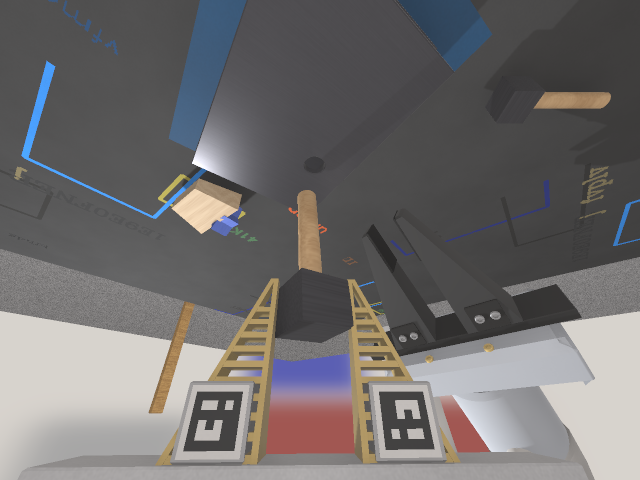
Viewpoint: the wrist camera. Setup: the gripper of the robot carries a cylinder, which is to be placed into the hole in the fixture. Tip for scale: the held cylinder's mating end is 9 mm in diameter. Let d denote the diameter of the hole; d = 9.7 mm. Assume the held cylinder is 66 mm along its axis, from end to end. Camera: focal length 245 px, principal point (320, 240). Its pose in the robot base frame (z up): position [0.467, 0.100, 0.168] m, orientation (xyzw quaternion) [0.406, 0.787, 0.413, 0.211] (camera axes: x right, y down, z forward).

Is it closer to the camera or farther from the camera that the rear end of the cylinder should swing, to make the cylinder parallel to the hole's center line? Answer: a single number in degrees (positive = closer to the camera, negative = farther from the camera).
-3
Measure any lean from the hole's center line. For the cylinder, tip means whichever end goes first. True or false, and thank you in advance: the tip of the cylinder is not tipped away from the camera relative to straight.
False
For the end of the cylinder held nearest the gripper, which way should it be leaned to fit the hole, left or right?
left
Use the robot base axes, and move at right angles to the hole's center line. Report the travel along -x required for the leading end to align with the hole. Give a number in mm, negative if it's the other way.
10.5
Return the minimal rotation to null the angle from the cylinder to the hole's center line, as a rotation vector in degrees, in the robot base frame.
[1, 4, 0]
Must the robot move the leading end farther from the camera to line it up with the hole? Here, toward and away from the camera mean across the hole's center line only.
No
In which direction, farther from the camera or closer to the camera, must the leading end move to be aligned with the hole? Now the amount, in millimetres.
10.3 mm closer
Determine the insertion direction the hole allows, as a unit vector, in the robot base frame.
[0.00, 0.00, -1.00]
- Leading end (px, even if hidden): (306, 196)
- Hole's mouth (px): (314, 165)
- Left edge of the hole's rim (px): (304, 165)
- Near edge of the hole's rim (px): (314, 157)
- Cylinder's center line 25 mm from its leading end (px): (308, 235)
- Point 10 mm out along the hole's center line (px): (314, 179)
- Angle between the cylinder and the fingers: 5°
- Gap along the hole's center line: 10.3 mm
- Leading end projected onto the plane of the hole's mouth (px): (307, 181)
